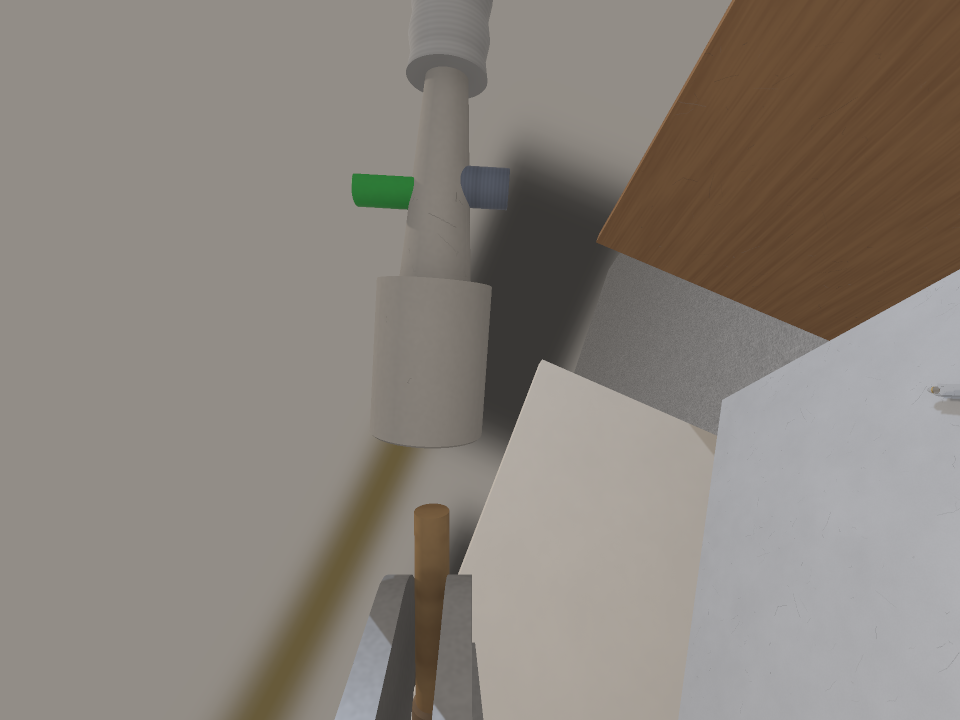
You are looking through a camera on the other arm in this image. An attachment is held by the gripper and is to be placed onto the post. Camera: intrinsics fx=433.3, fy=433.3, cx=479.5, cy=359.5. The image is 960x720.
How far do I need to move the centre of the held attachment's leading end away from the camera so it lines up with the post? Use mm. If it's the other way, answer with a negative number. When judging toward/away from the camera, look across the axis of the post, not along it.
-1.0
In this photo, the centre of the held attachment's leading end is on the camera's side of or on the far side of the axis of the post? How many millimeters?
Far side, 1.0 mm
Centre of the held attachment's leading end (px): [426, 432]
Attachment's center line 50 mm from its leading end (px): [446, 82]
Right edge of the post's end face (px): [449, 510]
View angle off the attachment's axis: 75 degrees
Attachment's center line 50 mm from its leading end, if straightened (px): [424, 81]
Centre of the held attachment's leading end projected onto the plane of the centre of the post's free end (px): [426, 508]
